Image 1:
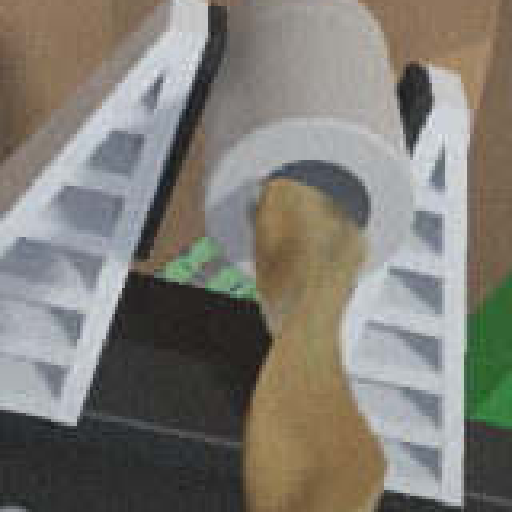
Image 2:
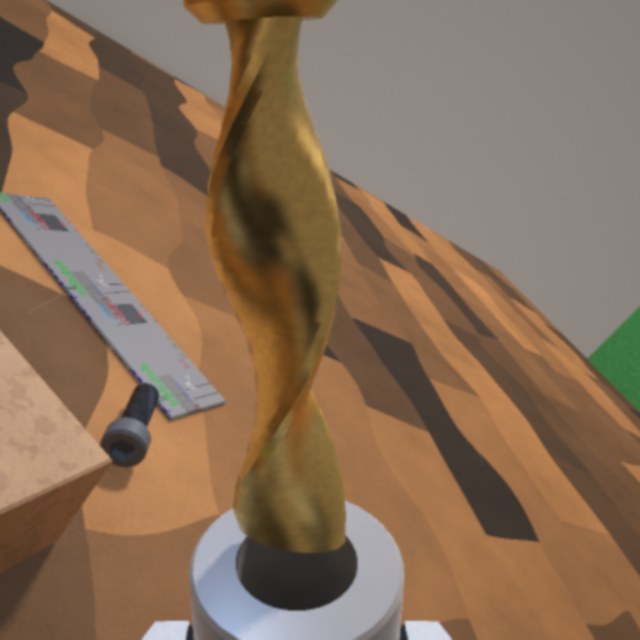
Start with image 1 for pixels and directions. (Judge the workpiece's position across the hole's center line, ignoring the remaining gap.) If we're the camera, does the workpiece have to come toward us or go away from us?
away from us

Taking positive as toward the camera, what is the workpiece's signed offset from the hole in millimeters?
+1.4 mm

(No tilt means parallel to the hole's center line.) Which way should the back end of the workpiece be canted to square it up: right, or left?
It should be canted right.
